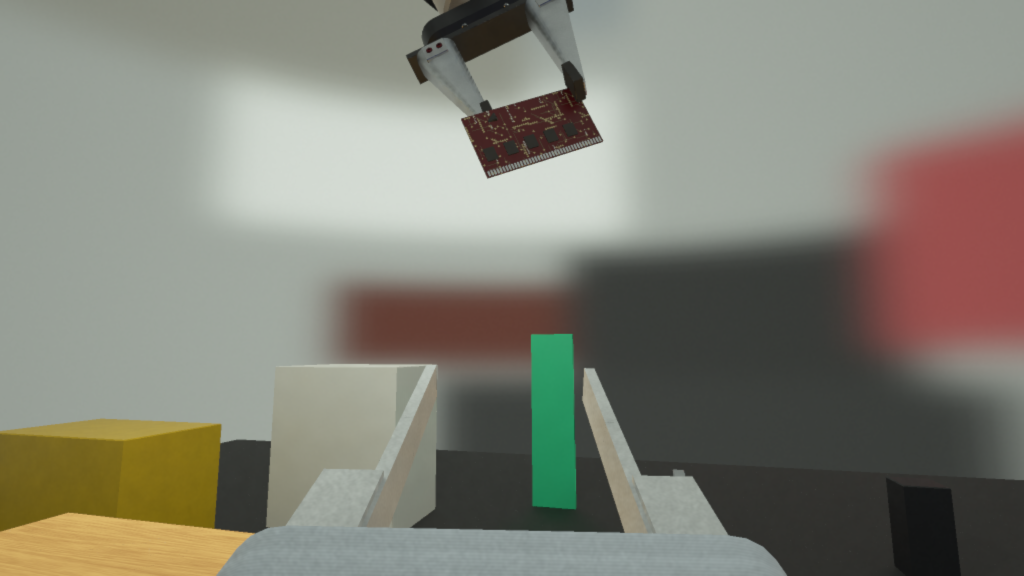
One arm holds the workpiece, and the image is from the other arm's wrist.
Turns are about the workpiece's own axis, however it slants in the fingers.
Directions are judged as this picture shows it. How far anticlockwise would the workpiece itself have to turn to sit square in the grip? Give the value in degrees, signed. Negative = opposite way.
16
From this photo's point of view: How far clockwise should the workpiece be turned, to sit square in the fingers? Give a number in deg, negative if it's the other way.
-16
